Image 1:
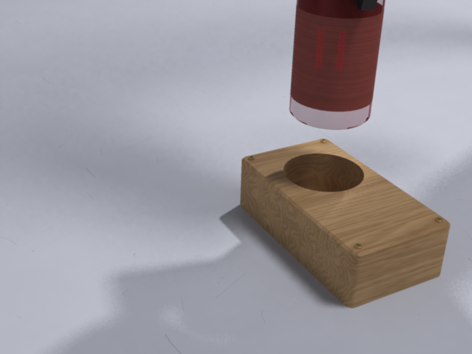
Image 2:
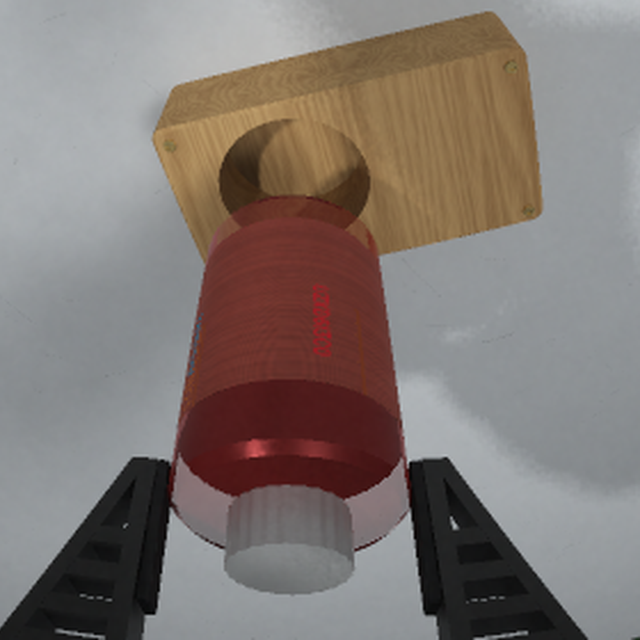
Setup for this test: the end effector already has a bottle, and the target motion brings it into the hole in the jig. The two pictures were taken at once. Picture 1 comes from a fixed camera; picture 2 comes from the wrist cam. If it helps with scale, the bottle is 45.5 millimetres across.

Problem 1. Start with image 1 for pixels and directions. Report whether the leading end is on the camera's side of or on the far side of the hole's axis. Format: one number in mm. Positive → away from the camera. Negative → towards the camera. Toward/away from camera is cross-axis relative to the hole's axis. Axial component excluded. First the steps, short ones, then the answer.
Image 1: leading end at (329, 114), hole at (323, 171)
Image 2: leading end at (293, 261), hole at (294, 185)
Let g be the gap along the axis, d the offset away from image 1's camera, and s the offset to the right in image 1
s ≈ 0.1 mm
In image 1 it looks 32.6 mm out along the axis: 0.88 g + 0.47 d = 32.6
In image 2 it looks 0.3 mm across the axis (right is positive): -0.93 d + 0.36 s = 0.3
Solving: g = 37.2 mm, d = -0.3 mm
=> -0.3
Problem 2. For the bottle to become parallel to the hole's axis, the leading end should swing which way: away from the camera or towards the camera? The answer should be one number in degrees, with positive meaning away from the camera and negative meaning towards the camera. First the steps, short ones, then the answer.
If it were straight, the bottle would be seen about 66° from end-on
It's seen about 66° from end-on
Its tail end leans 66 - 66 = 0°
=> 0
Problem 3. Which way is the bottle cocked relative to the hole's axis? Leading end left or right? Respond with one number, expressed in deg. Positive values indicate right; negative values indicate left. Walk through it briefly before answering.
Leading end at (329, 114)
50 mm back along its center line: (337, 27)
If it were straight, that would be at (337, 27)
The difference has a component of 0.1 px right
At about 1.91 px/mm, that's 0.1 / 1.91 = 0.1 mm
Its tail end leans asin(0.1 / 50) = 0° that way
=> 0
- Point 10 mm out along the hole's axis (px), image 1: (325, 156)
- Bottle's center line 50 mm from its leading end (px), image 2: (290, 407)
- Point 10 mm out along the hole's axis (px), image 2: (293, 203)
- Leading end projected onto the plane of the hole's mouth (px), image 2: (295, 185)
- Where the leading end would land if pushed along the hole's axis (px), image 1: (323, 172)
